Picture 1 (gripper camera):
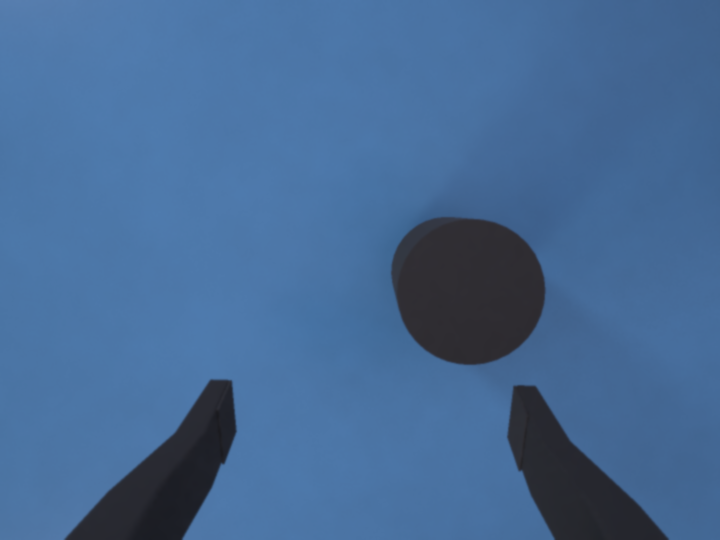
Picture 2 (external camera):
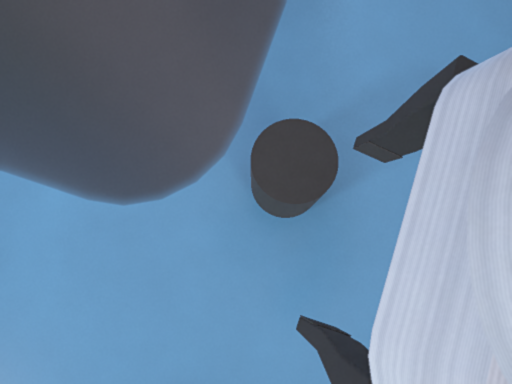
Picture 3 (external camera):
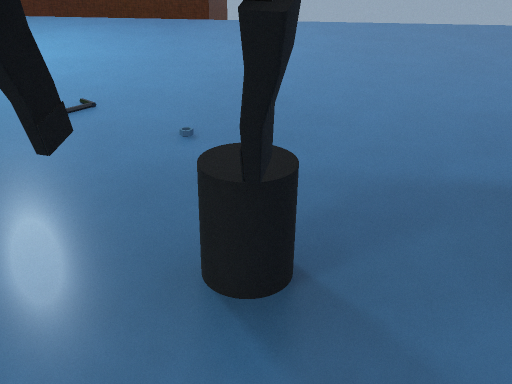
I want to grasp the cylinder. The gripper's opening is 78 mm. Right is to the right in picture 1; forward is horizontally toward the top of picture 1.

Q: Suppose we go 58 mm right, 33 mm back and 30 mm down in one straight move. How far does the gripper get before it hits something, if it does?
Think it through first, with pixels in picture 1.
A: Path of the gripper's tip: [371, 408] to [541, 471]
Height above the table: 69 mm to 39 mm
Nothing is in the way.
Answer: All the way
